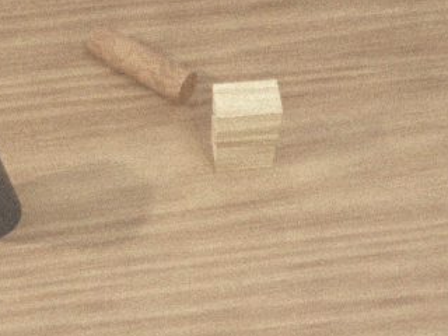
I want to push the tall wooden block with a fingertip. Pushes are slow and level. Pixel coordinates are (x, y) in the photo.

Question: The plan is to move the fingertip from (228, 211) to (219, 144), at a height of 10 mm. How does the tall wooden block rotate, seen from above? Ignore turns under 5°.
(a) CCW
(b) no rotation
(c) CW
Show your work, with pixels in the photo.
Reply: In the photo, it goes mostly up.
The center of mass is at (244, 128). Projected to the push's height, it's at (242, 146).
The push's line passes left of the center of mass.
Pushing up, left of the center of mass, turns it clockwise.
Answer: c
